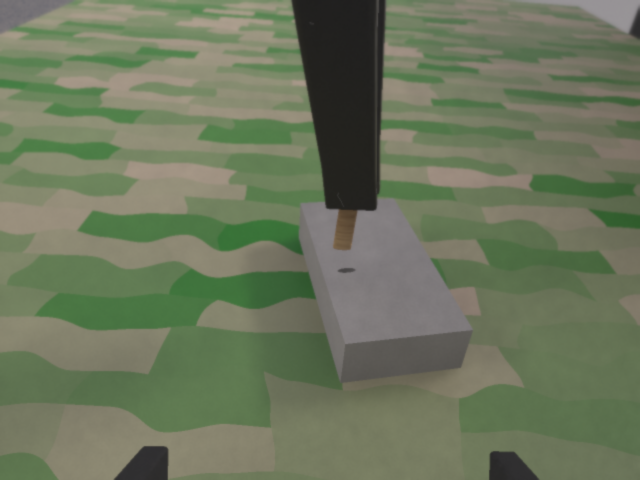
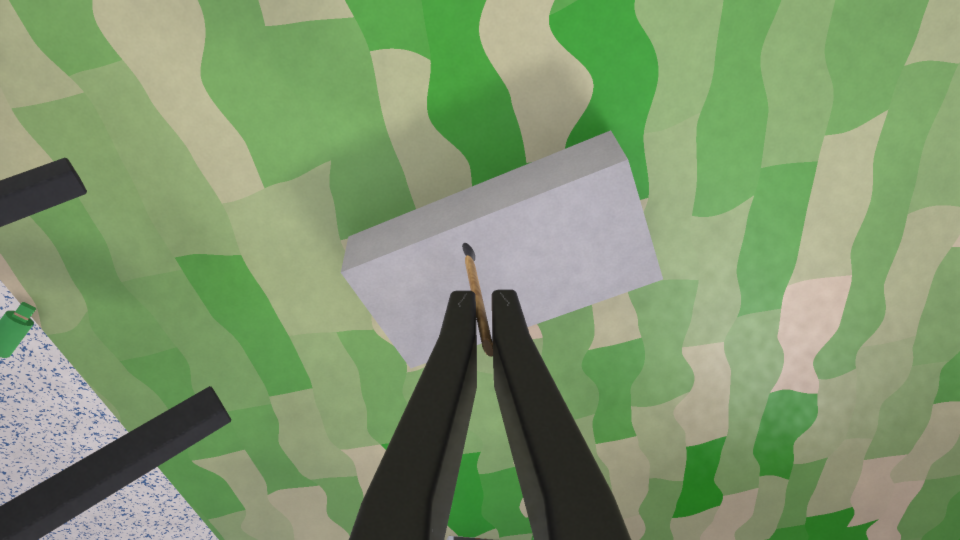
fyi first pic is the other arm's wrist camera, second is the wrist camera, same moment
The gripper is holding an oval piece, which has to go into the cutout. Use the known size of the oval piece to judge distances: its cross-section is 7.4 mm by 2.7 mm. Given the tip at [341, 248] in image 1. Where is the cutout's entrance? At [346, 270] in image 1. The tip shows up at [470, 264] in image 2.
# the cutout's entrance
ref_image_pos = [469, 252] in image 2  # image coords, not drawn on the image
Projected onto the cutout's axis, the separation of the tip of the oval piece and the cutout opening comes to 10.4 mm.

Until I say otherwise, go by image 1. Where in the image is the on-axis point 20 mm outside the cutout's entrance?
[351, 229]

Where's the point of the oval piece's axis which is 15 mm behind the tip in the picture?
[347, 215]

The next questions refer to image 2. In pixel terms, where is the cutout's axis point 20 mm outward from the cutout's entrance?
[472, 292]

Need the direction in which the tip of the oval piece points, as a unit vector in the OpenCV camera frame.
[-0.16, -0.62, 0.77]

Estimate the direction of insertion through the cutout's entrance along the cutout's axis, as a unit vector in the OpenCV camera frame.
[-0.07, -0.59, 0.80]

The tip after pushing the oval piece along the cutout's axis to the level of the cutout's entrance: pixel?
[468, 244]

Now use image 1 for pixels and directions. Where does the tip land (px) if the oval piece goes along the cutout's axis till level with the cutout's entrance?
[339, 269]

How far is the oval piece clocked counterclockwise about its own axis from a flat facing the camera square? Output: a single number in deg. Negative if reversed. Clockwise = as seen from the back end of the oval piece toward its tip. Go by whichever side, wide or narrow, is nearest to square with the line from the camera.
+11

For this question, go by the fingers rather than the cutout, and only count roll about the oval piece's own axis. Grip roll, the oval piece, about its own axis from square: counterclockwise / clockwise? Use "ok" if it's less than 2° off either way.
counterclockwise

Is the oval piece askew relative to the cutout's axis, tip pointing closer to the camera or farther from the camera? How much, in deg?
closer, 5°

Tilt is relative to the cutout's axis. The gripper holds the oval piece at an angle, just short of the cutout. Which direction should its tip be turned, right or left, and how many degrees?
Right, 3 degrees

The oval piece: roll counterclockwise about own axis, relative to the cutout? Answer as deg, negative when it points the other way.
-8
